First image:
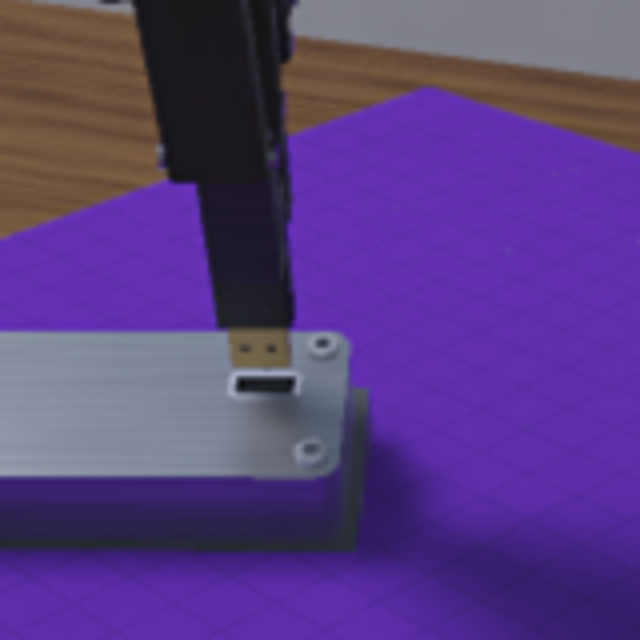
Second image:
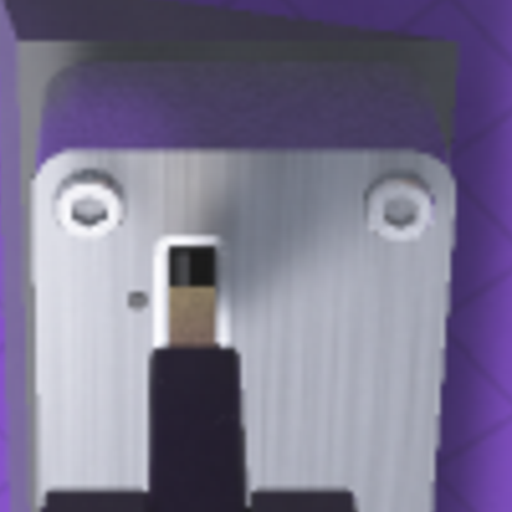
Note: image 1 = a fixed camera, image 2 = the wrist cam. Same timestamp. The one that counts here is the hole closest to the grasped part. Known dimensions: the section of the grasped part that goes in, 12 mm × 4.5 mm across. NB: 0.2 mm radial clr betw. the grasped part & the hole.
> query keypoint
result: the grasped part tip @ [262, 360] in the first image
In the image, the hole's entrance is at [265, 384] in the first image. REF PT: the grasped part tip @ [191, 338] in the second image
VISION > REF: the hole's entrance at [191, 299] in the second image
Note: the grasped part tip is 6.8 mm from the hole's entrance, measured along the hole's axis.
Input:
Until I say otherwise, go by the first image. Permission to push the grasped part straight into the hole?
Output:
Yes. It's lined up and straight, so push it straight in.
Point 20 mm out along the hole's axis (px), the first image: [256, 313]
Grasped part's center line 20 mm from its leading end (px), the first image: [253, 288]
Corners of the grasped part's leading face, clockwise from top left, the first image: [234, 352], [292, 352], [290, 368], [231, 368]
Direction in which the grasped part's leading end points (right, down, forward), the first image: [0.07, 0.79, 0.60]
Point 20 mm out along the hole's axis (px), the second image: [195, 421]
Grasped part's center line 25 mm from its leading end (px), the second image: [196, 505]
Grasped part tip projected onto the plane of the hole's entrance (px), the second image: [190, 299]
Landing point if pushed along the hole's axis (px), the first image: [265, 384]

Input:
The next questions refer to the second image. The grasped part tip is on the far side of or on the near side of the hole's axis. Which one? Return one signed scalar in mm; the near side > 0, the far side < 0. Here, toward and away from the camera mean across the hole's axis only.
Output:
0.0
